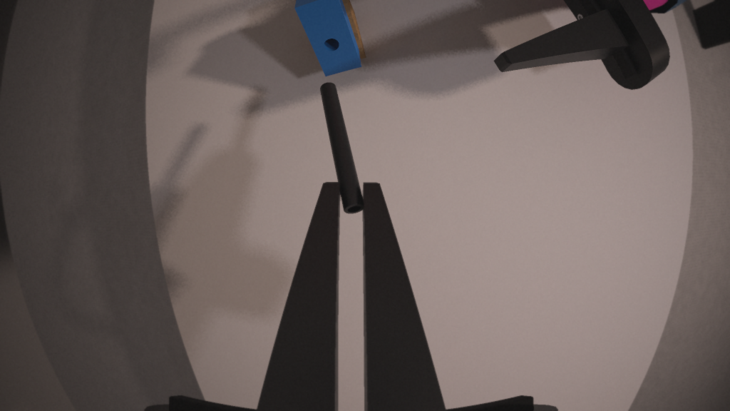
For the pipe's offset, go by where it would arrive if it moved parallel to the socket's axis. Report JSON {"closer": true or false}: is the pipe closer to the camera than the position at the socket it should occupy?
{"closer": false}
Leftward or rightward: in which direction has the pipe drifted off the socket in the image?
Leftward
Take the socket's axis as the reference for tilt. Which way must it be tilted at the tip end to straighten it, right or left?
right
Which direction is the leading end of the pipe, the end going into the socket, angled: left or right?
left
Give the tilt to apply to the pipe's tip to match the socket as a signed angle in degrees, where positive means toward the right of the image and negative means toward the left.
+7°
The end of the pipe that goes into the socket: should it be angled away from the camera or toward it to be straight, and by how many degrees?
Away from the camera, 3°
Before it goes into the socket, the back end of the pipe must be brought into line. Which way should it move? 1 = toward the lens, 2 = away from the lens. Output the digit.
1
